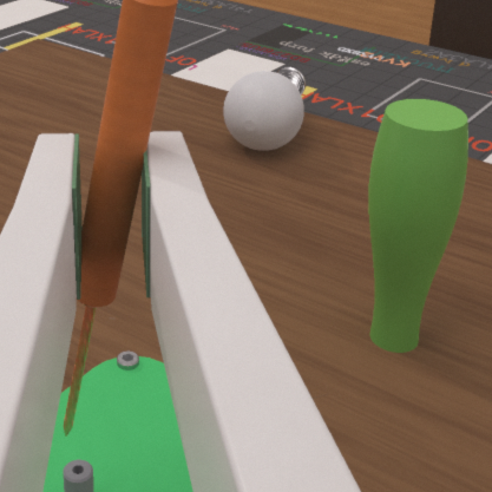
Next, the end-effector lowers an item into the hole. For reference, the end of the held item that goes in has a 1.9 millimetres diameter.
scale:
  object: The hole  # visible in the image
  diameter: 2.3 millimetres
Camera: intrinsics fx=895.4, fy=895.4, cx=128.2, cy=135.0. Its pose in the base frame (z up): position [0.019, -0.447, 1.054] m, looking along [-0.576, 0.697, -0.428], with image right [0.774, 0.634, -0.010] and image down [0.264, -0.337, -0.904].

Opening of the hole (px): (78, 469)
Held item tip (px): (65, 436)
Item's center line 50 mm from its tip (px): (106, 226)
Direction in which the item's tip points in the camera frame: [-0.17, 0.86, 0.48]

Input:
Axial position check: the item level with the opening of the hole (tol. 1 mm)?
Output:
No
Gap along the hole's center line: 9.0 mm
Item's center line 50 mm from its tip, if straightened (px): (54, 212)
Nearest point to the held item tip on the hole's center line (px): (76, 435)
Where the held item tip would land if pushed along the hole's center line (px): (67, 470)

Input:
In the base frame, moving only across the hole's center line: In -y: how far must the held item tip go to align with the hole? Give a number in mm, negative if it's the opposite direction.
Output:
-1.5

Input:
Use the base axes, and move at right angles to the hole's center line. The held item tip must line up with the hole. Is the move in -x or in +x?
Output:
+x

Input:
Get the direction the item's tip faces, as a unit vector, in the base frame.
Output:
[-0.18, -0.06, -0.98]

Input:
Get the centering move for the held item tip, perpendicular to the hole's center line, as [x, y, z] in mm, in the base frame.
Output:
[1.4, 1.5, 0.0]

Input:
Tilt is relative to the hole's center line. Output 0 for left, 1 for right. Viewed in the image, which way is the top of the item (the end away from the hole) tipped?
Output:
1

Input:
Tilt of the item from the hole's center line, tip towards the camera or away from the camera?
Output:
Away

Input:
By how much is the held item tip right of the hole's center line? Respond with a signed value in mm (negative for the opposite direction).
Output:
-2.0

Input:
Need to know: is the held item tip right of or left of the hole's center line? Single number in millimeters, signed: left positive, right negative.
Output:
+2.0
